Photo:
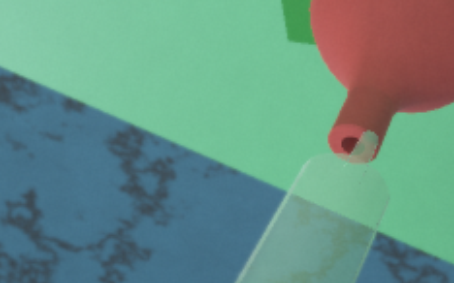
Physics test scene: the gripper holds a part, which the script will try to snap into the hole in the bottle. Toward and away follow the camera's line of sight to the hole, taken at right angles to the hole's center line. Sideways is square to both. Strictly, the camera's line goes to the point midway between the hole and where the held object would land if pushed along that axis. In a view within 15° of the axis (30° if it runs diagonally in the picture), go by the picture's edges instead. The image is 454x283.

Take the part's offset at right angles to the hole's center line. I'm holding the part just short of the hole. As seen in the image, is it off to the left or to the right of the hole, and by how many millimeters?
To the right, 2 mm
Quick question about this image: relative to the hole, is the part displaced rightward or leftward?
It's displaced rightward.
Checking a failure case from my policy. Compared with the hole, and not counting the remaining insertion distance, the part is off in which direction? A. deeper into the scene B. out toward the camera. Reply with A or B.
B
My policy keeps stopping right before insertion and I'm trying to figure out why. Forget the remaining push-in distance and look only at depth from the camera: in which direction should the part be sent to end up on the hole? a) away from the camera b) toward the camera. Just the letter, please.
a
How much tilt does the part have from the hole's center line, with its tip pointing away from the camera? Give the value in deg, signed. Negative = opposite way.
0
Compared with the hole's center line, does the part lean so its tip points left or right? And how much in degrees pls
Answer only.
2° right
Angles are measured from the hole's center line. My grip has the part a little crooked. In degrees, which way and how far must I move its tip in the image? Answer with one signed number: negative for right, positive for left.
2°
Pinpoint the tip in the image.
(370, 137)
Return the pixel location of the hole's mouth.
(352, 145)
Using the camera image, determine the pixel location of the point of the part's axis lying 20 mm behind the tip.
(336, 205)
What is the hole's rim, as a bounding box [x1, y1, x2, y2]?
[341, 136, 364, 154]
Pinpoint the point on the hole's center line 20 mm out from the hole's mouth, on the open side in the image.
(321, 216)
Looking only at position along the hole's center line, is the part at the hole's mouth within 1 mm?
yes
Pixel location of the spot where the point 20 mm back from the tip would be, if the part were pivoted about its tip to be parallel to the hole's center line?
(340, 208)
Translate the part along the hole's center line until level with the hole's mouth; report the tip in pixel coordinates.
(370, 137)
